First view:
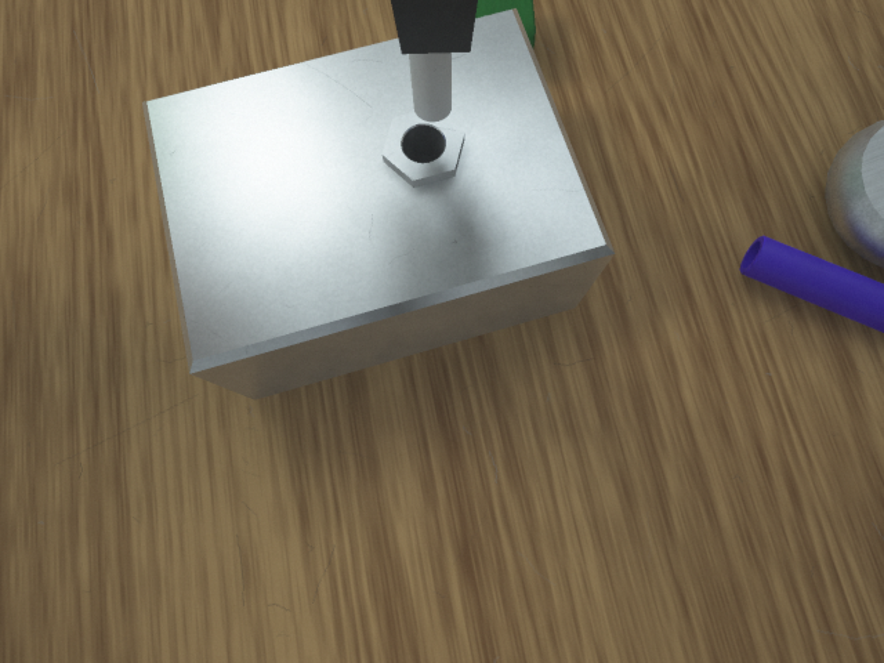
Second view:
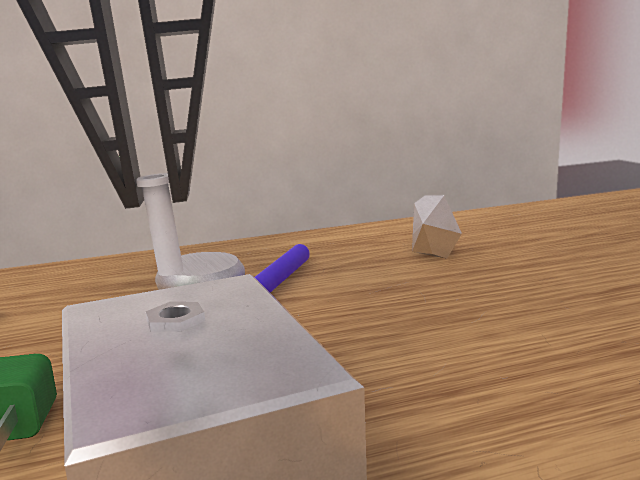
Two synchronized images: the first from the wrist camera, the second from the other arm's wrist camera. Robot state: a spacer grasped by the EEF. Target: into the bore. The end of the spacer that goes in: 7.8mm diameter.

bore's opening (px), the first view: [423, 143]
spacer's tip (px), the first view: [432, 106]
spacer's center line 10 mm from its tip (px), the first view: [431, 68]
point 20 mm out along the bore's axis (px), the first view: [418, 81]
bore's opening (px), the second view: [174, 311]
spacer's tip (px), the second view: [171, 271]
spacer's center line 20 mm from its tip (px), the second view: [159, 210]
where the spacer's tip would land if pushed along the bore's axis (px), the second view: [175, 308]
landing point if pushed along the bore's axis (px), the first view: [434, 142]
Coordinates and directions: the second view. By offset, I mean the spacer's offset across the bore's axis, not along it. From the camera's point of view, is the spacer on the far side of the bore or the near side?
The far side
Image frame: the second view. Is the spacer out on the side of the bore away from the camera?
Yes
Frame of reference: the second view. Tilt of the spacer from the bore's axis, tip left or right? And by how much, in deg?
3 degrees right
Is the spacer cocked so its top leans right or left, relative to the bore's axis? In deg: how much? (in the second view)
3 degrees left
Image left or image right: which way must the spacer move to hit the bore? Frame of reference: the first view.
Image left
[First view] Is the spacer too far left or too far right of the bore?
right
